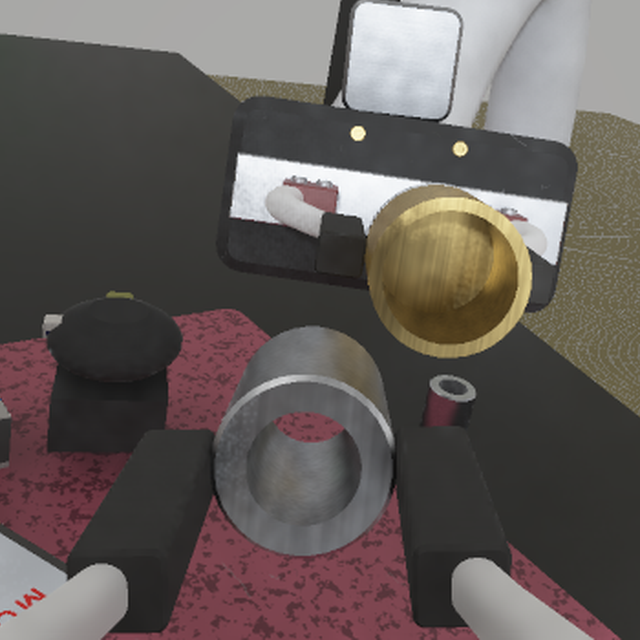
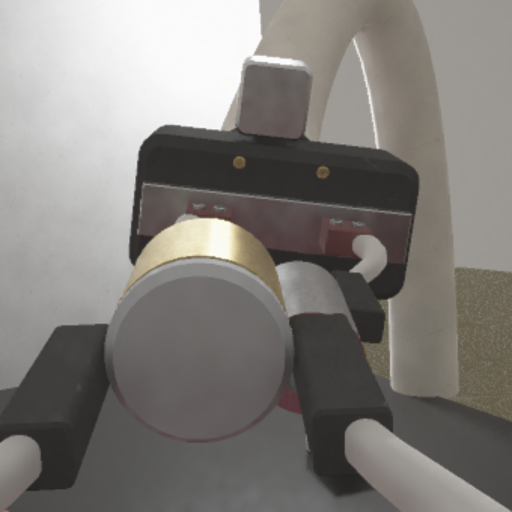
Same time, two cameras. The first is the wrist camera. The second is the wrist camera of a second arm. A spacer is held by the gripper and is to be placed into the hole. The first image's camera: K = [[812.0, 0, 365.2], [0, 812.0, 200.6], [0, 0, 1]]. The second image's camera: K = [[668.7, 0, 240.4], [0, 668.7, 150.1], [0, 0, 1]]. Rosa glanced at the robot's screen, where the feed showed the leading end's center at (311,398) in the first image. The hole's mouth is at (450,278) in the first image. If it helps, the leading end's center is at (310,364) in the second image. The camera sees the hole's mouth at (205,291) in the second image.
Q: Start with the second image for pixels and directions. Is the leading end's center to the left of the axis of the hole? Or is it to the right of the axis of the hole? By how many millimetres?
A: right, 19.8 mm
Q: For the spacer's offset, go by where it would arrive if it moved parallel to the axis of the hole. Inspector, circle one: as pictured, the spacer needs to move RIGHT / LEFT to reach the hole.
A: Left
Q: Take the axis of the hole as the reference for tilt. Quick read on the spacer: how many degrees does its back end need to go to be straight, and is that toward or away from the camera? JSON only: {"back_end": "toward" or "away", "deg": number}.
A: {"back_end": "away", "deg": 3}
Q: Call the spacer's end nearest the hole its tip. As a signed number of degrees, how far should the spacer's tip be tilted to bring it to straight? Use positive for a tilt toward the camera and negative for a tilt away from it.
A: +3°
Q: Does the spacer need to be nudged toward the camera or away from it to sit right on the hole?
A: Toward it
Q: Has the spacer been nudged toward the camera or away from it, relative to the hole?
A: Away from it
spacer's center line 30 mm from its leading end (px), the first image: (304,465)
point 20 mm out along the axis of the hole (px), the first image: (468,304)
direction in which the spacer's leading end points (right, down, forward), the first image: [-0.03, -0.05, 1.00]
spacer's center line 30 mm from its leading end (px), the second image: (297,306)
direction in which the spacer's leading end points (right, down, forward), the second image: [0.01, 0.20, -0.98]
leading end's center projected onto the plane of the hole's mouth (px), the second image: (317,389)
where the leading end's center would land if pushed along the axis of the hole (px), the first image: (313,376)
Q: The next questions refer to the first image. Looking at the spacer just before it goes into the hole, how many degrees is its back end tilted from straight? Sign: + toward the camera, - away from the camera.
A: +4°
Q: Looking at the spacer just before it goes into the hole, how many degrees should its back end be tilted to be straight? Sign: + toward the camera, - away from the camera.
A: -4°
